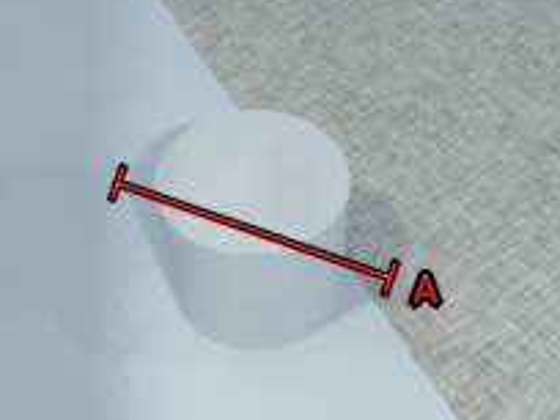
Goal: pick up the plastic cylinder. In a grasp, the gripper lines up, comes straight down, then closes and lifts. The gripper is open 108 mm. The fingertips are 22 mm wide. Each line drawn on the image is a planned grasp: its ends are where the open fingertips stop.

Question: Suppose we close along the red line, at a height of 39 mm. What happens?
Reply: It's held firmly, and lifts cleanly.
